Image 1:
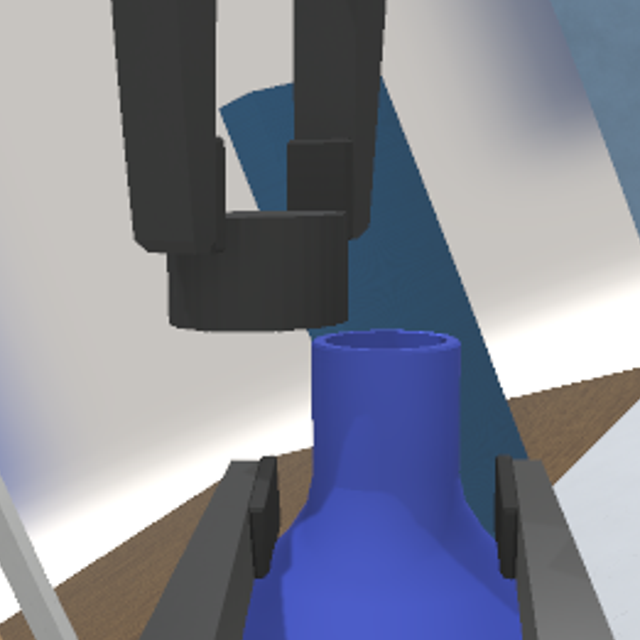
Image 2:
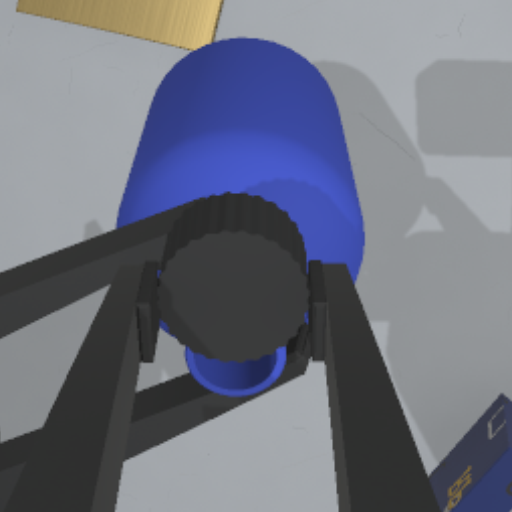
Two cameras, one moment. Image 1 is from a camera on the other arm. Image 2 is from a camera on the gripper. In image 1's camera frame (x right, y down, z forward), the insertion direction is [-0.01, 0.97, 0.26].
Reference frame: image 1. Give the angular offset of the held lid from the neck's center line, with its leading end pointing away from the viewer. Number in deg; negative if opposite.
0.0

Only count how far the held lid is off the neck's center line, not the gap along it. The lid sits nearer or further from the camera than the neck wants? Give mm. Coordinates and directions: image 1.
Further, 13 mm.

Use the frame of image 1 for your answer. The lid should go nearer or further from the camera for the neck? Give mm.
Nearer, 13 mm.

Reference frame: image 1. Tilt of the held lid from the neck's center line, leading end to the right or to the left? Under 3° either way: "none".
none
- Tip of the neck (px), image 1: (385, 339)
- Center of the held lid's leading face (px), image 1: (258, 320)
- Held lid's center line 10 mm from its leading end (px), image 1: (257, 245)
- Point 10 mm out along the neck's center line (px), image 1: (385, 258)
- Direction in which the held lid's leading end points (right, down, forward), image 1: [-0.01, 0.97, 0.26]
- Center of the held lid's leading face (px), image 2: (234, 256)
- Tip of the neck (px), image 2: (235, 356)
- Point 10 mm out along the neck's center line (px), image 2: (234, 389)
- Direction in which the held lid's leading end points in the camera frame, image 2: [0.01, -0.50, 0.87]
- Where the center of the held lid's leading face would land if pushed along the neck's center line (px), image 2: (235, 253)
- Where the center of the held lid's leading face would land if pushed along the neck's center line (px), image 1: (258, 327)
